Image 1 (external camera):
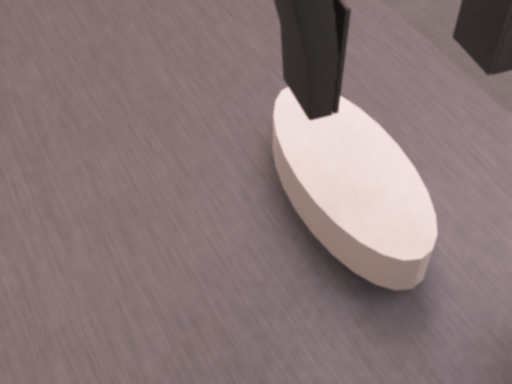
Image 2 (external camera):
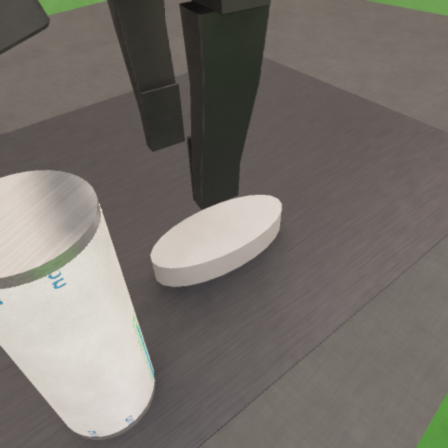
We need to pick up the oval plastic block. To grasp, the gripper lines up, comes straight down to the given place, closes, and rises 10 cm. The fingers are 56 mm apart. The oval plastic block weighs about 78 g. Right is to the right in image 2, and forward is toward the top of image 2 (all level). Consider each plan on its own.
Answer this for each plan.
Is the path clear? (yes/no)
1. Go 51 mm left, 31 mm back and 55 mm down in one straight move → no
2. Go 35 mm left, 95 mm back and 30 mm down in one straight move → no
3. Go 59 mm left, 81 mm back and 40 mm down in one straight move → no
